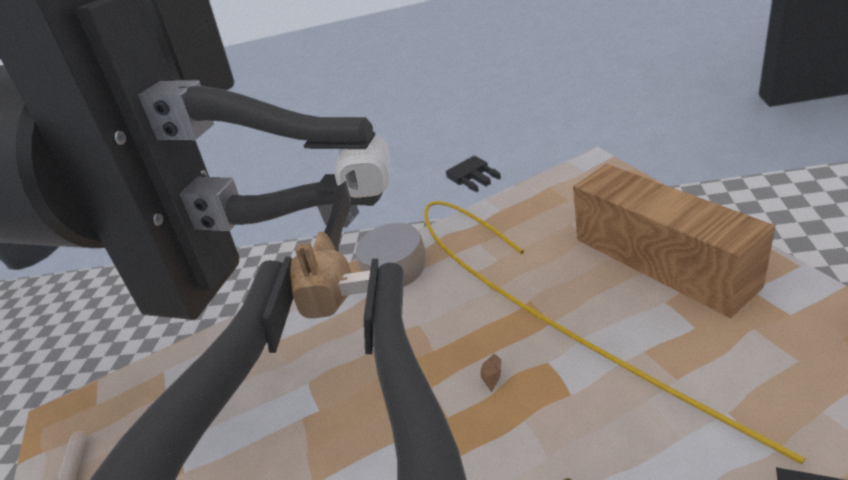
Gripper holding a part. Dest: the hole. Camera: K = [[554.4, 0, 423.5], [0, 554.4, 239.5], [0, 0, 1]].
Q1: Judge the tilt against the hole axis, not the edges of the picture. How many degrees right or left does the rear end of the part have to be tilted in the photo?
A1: 2° right.
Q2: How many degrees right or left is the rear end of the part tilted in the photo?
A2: 2° left.
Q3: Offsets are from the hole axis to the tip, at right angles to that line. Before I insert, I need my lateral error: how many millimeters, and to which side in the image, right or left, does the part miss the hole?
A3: 1.6 mm, left
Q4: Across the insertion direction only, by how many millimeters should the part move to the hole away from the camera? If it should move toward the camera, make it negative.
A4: +1.1 mm
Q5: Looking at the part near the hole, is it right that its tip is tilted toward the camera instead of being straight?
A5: No
